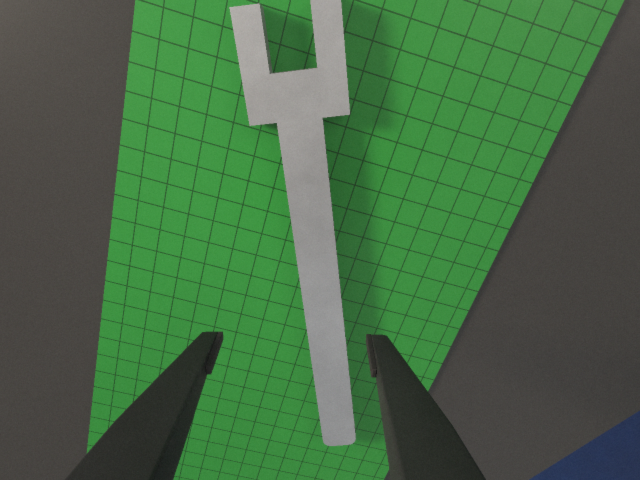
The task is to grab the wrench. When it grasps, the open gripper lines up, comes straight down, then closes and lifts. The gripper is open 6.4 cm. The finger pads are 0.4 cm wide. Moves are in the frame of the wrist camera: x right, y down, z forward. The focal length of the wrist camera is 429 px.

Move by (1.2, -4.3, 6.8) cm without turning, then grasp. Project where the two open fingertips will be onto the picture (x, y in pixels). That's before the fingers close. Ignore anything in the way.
(268, 238) and (373, 240)

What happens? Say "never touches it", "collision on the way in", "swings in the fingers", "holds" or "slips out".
holds

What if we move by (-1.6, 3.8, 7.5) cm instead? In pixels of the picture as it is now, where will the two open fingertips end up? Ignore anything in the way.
(224, 369) and (327, 371)

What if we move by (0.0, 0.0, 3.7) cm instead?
(239, 319) and (358, 321)

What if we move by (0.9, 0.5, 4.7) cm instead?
(259, 324) and (373, 326)
